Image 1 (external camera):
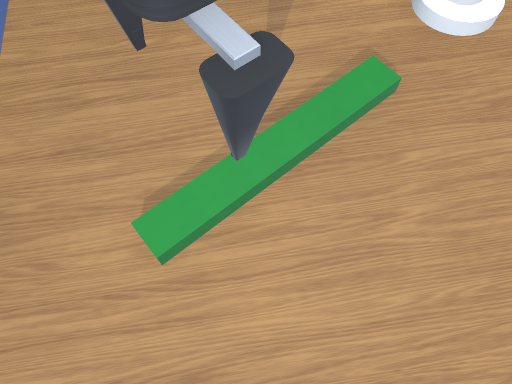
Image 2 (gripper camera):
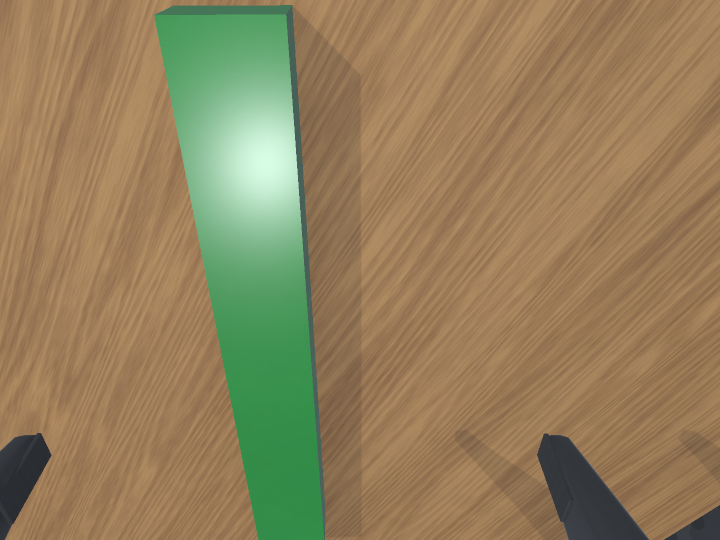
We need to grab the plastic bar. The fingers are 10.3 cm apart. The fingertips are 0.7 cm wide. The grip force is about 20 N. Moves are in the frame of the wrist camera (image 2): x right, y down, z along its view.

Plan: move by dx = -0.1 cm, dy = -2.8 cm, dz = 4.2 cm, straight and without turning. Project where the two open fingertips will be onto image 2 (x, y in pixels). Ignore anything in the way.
[131, 297] and [487, 300]

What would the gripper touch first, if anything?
Nothing

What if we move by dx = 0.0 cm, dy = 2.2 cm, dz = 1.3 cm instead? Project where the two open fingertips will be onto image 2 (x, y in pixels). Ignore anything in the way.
[80, 522] and [521, 520]

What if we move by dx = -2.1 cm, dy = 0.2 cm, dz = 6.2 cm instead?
[97, 388] and [412, 389]

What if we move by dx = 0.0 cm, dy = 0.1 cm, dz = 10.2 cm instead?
[198, 363] and [453, 364]

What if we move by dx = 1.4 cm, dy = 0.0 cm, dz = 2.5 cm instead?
[160, 411] and [561, 412]

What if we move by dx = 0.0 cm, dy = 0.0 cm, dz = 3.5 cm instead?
[123, 401] and [496, 402]

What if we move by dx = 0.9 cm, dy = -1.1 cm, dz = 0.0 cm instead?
[91, 389] and [583, 390]
